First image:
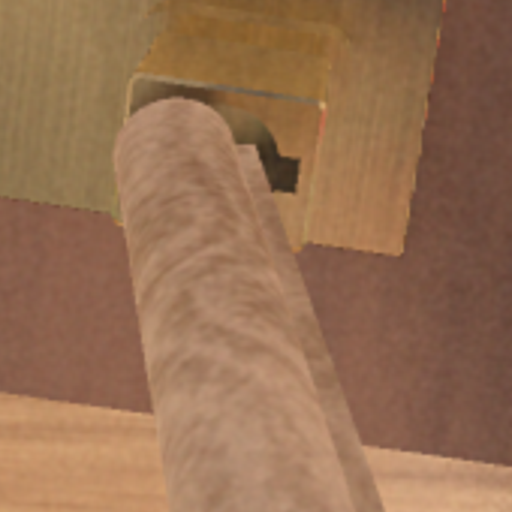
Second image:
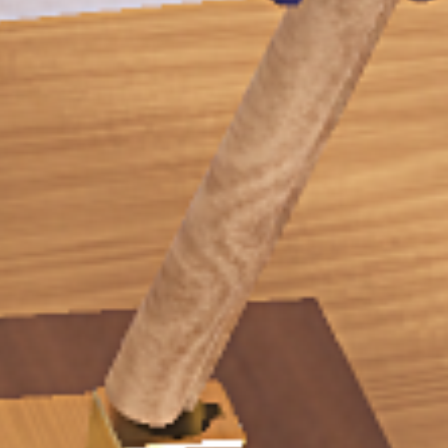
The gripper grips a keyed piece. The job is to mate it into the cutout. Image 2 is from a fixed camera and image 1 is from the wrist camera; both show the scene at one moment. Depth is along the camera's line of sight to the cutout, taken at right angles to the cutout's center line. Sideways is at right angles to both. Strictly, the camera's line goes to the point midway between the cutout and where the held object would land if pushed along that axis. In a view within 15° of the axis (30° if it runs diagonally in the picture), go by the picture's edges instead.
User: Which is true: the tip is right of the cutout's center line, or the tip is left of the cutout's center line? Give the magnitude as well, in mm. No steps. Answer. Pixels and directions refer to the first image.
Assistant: left, 3.8 mm
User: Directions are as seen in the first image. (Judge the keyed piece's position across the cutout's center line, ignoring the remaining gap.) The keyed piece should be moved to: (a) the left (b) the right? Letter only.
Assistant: b
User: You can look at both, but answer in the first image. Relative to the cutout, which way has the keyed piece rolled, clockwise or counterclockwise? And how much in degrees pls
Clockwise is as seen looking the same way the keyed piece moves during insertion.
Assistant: 0°
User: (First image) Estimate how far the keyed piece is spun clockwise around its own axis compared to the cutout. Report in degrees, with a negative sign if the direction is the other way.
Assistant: 0
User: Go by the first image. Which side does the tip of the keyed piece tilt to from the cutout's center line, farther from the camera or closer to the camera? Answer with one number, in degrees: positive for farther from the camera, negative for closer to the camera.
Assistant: -5
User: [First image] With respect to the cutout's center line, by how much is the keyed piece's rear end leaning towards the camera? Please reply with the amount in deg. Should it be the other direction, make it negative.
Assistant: -5
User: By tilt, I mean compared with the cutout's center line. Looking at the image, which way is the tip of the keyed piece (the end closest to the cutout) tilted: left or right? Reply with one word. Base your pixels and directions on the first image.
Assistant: left
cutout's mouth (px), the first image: (218, 164)
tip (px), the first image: (174, 154)
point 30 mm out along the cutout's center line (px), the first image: (178, 292)
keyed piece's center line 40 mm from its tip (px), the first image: (242, 433)
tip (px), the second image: (141, 397)
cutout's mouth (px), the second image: (169, 414)
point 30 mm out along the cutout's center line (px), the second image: (197, 212)
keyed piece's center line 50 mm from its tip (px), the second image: (293, 90)
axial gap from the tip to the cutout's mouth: 2.2 mm
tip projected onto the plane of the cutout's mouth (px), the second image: (140, 411)
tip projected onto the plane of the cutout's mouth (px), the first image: (177, 146)
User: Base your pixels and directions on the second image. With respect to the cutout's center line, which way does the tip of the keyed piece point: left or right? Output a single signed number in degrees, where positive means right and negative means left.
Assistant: -15
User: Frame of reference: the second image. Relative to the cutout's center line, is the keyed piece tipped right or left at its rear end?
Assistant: right
